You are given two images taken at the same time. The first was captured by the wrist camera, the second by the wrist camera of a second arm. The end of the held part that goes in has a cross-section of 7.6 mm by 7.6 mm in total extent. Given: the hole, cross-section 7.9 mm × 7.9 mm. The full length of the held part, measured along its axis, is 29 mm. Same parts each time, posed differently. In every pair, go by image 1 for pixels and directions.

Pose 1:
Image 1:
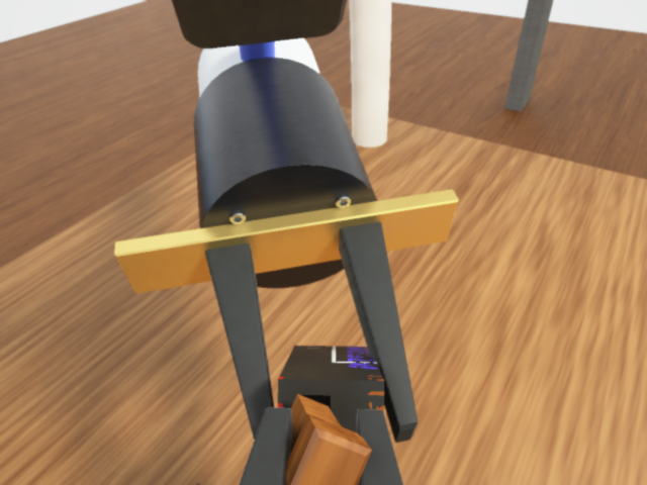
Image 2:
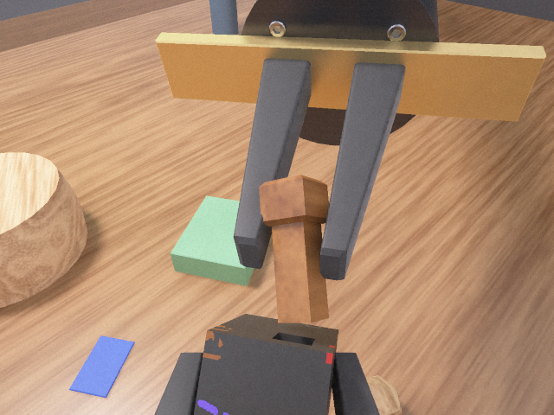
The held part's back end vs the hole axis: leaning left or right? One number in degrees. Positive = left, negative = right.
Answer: -12
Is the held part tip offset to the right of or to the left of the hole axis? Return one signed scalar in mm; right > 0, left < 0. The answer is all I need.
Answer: -2
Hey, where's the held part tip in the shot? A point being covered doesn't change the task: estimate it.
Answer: (305, 416)

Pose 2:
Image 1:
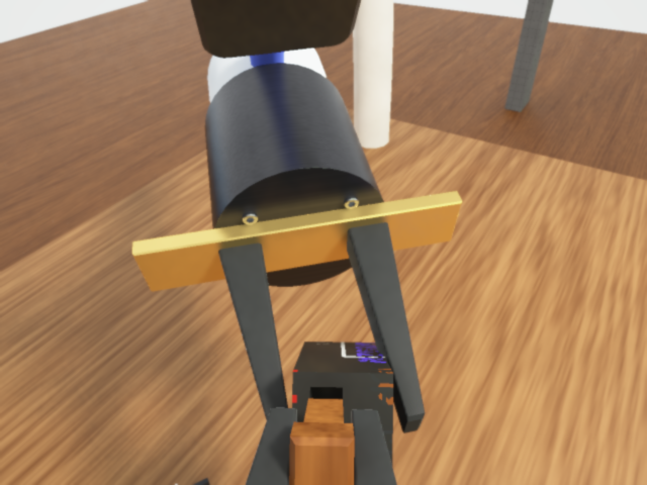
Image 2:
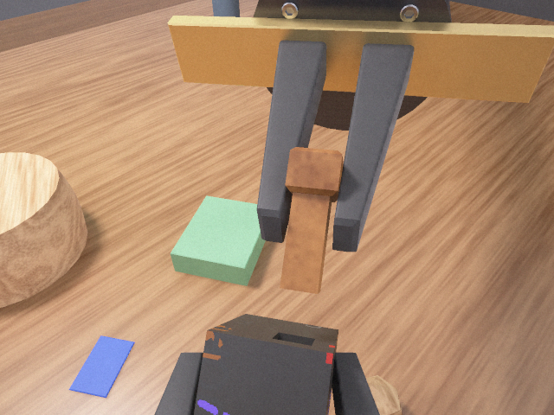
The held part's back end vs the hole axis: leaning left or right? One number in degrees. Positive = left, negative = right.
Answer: 0
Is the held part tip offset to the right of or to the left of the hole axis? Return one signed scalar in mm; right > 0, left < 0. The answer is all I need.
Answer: 0
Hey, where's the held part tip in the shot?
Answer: (325, 416)

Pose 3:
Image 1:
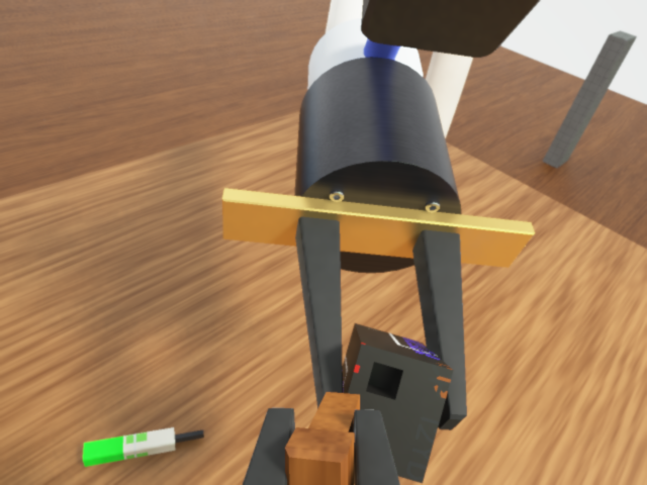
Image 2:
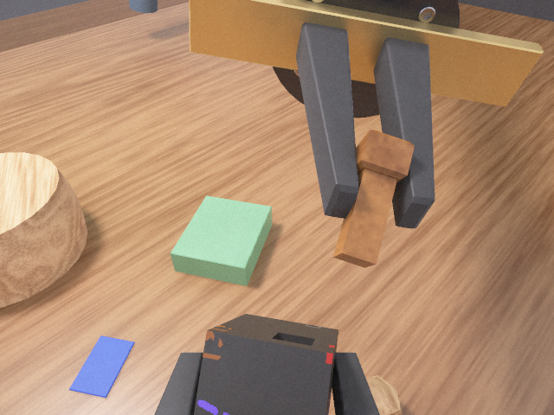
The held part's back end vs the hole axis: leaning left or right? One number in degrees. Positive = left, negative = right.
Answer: 10
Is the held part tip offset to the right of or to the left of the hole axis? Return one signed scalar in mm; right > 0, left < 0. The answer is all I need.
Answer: -11
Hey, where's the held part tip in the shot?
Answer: (343, 409)

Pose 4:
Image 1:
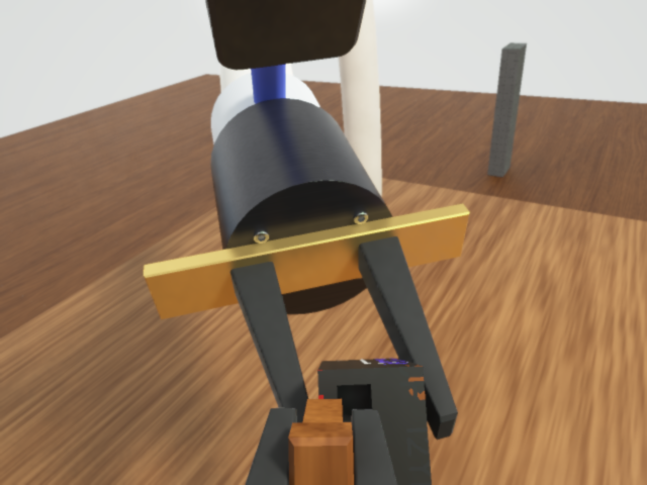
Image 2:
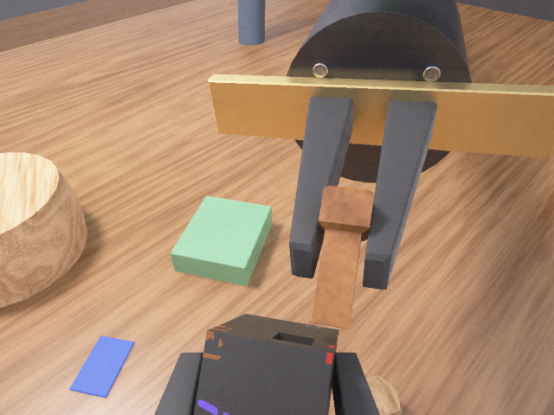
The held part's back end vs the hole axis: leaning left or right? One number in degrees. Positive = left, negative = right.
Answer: 0
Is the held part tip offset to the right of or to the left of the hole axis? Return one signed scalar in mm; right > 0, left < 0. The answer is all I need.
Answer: -7
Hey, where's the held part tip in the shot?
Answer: (324, 416)

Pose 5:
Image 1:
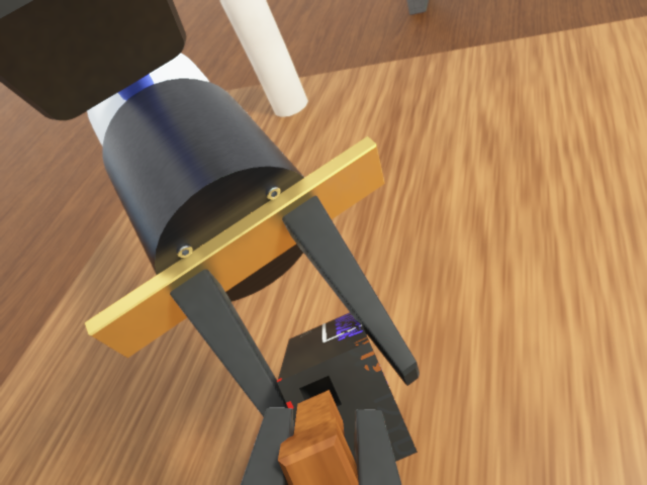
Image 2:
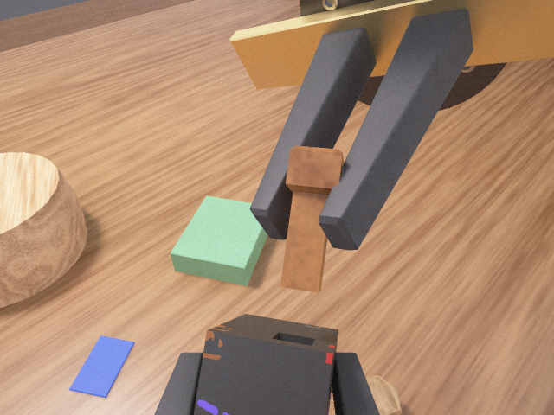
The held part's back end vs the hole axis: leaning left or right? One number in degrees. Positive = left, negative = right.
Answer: 0
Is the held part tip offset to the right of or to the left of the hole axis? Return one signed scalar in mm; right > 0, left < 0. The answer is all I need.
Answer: 0
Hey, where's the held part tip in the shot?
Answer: (320, 412)

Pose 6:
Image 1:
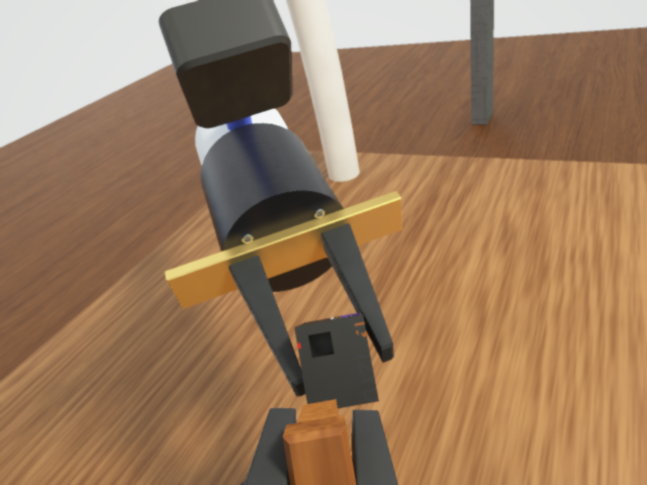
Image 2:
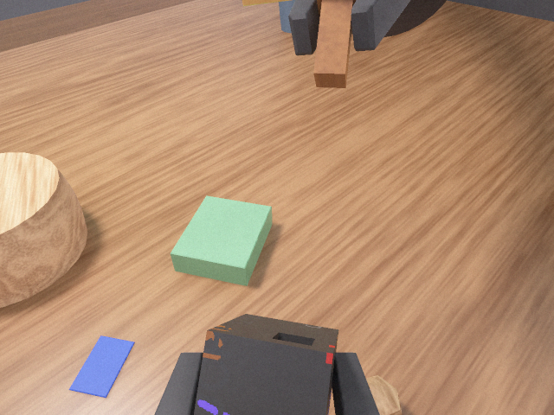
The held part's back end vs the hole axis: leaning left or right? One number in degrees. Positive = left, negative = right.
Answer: -2
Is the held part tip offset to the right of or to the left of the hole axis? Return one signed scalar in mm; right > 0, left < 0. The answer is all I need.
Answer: 3
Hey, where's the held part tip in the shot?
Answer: (322, 419)
